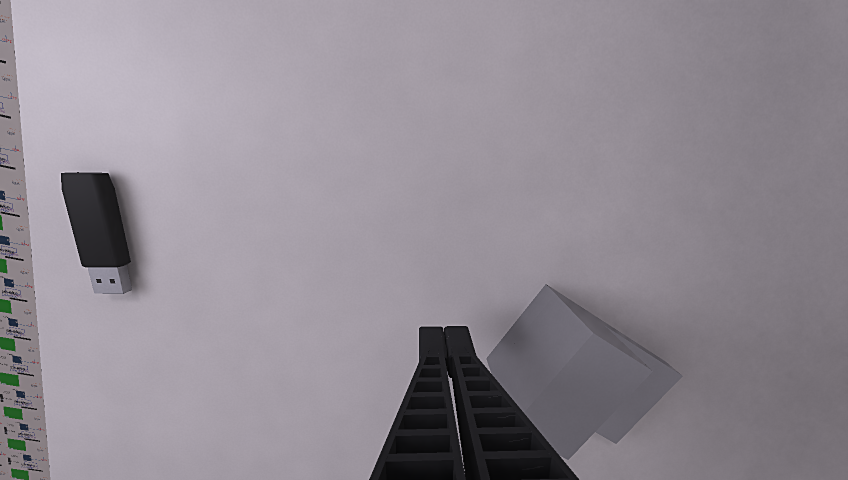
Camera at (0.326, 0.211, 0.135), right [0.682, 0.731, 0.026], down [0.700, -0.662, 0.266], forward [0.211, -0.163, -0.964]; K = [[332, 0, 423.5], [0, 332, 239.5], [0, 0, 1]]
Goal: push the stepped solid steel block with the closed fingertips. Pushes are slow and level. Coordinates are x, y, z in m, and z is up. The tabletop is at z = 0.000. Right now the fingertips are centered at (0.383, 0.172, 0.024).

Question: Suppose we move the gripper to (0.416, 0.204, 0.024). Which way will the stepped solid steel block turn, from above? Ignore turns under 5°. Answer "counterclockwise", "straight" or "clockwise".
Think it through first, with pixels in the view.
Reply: The push goes from (443, 336) to (564, 339).
In the view, it goes mostly right.
The center of mass is at (572, 369). Projected to the push's height, it's at (581, 382).
The push's line passes above the center of mass.
Pushing right, above the center of mass, turns it clockwise.
Answer: clockwise
